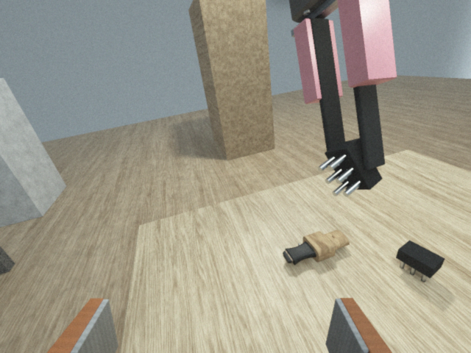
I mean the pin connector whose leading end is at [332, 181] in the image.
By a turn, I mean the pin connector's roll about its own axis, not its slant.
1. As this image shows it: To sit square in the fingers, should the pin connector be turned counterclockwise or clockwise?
Clockwise
